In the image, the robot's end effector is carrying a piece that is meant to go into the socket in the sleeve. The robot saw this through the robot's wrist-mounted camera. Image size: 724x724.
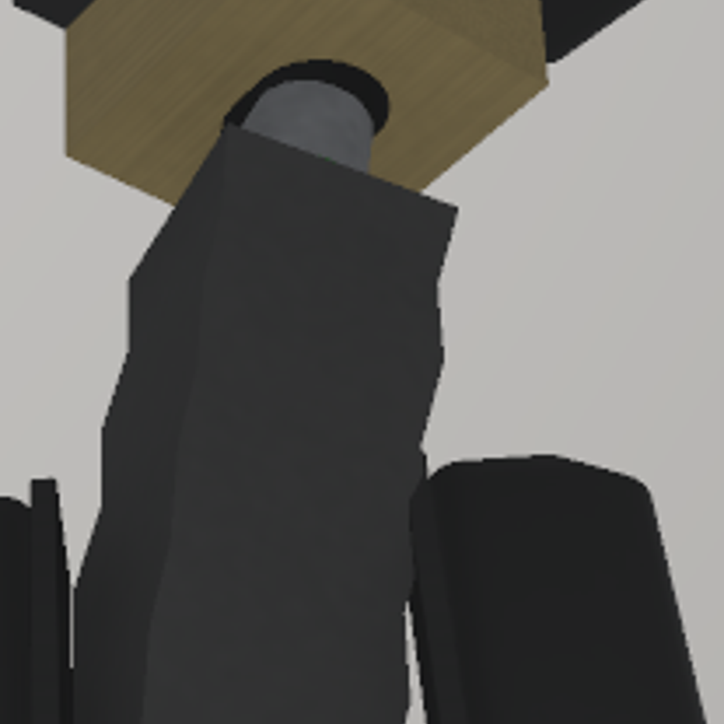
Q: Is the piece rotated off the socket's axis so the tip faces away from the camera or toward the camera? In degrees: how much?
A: toward, 0.9°

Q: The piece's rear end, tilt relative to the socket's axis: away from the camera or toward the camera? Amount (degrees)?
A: away, 0.9°

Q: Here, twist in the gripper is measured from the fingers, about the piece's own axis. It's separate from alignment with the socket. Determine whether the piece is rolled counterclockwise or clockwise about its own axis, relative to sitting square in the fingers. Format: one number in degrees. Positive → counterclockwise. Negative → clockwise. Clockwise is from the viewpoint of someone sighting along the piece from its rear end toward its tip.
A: -24.0

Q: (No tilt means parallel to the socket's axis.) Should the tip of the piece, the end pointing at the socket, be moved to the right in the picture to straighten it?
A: No

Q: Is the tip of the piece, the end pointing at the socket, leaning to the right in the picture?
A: Yes

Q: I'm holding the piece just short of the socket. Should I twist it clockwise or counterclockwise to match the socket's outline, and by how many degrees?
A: Clockwise, 14.7 degrees.

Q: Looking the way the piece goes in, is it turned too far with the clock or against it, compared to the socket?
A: Against it

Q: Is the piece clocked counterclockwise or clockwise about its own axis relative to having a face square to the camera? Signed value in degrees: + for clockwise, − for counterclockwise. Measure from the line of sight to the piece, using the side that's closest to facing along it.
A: 17.6

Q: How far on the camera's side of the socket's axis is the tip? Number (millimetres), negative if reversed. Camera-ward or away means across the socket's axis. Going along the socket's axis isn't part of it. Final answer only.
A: 0.0

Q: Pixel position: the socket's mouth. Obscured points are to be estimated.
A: (305, 120)

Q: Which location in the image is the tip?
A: (304, 130)

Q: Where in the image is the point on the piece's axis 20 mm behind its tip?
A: (242, 590)

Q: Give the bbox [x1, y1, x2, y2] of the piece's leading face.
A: [237, 77, 373, 181]

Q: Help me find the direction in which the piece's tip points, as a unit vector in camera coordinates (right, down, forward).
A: [0.06, -0.85, 0.52]

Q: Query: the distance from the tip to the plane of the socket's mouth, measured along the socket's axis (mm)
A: 0.5 mm

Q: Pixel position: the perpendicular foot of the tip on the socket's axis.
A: (305, 131)

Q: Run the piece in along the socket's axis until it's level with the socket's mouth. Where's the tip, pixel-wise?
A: (304, 120)
